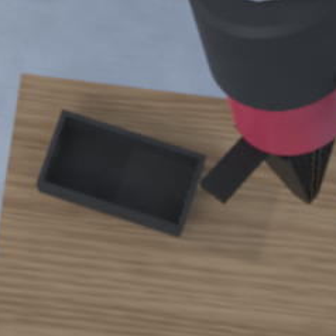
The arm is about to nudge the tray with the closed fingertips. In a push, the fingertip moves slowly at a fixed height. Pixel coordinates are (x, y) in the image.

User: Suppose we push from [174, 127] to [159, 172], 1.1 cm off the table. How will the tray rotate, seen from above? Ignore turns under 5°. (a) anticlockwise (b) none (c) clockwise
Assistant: c

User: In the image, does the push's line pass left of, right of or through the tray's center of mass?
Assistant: Right of it

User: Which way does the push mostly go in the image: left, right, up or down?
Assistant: down
